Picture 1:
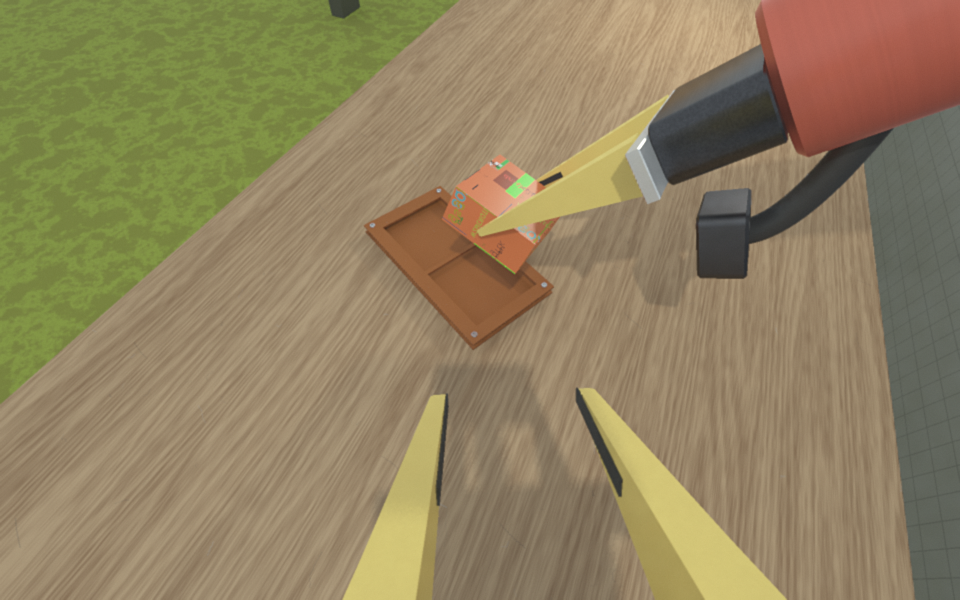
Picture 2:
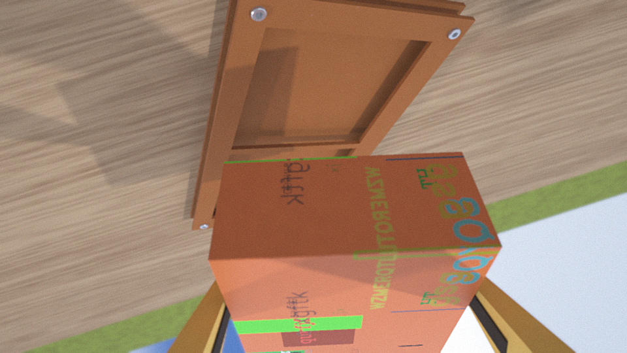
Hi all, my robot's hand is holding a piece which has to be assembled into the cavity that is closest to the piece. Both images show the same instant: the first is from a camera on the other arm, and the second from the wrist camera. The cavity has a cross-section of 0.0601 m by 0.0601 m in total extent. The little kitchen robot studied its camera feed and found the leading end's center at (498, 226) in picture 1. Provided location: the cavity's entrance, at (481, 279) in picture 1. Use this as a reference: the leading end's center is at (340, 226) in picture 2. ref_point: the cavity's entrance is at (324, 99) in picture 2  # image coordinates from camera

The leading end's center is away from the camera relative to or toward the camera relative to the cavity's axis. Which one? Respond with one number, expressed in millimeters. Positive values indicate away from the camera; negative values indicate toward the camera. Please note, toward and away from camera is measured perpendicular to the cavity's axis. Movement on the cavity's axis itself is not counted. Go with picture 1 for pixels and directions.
+7.0
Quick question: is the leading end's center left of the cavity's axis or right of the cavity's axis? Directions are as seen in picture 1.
right
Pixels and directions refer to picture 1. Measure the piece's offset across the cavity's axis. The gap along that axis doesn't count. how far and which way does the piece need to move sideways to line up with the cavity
9.5 mm left
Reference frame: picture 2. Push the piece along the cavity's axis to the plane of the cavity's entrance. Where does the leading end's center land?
(296, 96)
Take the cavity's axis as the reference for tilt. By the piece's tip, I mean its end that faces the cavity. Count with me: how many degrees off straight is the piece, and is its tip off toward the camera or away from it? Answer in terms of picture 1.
5.1 degrees, toward the camera.
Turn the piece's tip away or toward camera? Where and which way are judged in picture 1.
away
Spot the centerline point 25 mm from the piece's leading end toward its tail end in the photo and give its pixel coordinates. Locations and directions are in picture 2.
(348, 305)
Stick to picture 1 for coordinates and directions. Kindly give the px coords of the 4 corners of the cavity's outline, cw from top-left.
(427, 274), (486, 238), (537, 283), (476, 326)
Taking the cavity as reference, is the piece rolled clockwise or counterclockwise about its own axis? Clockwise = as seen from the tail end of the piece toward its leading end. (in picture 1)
counterclockwise
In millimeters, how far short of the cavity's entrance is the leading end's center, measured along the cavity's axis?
50.8 mm
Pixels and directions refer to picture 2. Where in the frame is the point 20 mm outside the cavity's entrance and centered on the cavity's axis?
(340, 143)
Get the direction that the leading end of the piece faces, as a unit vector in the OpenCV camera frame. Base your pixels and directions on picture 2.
[-0.04, -0.73, 0.68]
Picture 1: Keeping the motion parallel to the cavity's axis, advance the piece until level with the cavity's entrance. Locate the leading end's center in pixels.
(494, 272)
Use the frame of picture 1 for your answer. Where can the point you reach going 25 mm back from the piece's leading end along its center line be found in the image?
(514, 199)
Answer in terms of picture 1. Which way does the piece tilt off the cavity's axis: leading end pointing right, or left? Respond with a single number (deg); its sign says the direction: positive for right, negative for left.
-20.2
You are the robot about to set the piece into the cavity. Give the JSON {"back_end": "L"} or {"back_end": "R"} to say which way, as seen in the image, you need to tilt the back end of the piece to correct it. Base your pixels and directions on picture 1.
{"back_end": "L"}
